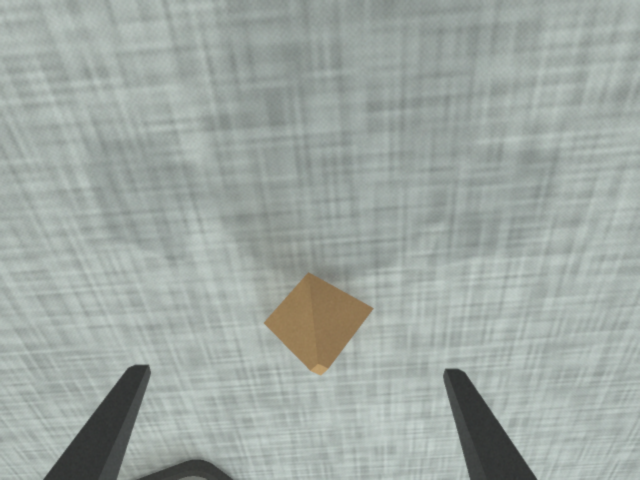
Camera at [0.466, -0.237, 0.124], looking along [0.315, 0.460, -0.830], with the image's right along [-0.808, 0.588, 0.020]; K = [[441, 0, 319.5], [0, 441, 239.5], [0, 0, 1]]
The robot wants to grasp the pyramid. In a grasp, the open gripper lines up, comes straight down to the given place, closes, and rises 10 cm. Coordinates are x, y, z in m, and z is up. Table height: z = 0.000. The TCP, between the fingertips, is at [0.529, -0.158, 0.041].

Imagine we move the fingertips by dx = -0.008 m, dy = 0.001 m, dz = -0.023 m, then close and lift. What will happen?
The fingers miss it, and close on air.
